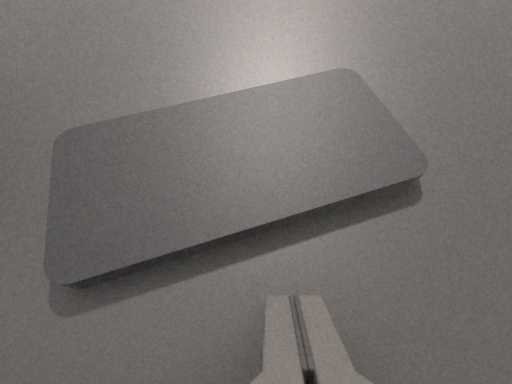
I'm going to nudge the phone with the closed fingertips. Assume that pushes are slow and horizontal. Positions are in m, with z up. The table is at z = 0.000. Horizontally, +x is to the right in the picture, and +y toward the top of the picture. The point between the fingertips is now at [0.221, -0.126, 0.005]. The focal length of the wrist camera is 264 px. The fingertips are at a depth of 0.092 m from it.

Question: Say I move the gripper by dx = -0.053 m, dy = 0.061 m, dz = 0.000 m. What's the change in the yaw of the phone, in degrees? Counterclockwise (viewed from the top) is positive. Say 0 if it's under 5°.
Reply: -30

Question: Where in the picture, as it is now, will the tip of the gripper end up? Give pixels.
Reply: [170, 168]

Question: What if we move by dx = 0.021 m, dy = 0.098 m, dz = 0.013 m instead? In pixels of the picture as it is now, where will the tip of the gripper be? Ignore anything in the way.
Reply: [324, 90]
